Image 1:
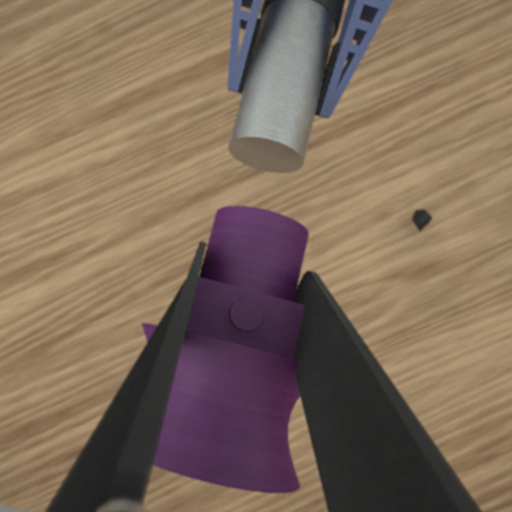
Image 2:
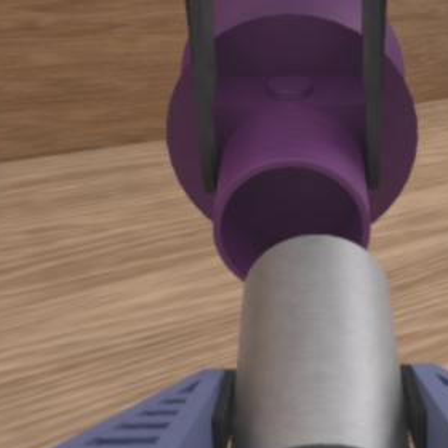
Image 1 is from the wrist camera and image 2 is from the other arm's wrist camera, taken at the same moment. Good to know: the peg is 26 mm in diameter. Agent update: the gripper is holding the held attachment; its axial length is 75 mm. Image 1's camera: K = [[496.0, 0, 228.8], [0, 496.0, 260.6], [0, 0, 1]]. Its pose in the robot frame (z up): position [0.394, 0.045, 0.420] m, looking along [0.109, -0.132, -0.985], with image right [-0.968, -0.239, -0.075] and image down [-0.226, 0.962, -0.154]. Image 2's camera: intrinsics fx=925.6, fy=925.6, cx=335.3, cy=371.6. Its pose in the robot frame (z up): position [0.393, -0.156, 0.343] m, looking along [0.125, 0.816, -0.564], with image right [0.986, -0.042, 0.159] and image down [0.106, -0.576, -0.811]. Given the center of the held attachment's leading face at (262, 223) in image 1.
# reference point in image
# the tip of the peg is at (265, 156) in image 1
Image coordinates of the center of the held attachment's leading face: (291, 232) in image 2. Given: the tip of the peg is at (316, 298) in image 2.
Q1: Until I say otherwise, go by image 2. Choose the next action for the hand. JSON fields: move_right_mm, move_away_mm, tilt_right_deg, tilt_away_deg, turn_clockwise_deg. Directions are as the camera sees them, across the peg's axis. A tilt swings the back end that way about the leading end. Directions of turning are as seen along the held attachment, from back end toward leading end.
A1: {"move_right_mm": 4.4, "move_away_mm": 0.0, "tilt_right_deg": 0, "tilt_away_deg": 0, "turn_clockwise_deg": 0}
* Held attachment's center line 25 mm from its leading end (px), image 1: (244, 297)
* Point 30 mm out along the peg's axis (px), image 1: (244, 239)
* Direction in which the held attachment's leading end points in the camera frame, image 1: [0.24, -0.95, 0.19]
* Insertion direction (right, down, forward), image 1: [0.24, -0.95, 0.19]
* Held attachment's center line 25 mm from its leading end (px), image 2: (292, 173)
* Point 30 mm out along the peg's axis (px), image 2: (314, 214)
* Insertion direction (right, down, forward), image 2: [0.03, 0.63, -0.78]
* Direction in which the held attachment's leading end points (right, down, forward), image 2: [0.03, 0.63, -0.78]
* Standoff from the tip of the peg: 23.2 mm
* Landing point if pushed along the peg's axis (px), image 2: (291, 298)
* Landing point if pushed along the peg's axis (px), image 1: (278, 159)
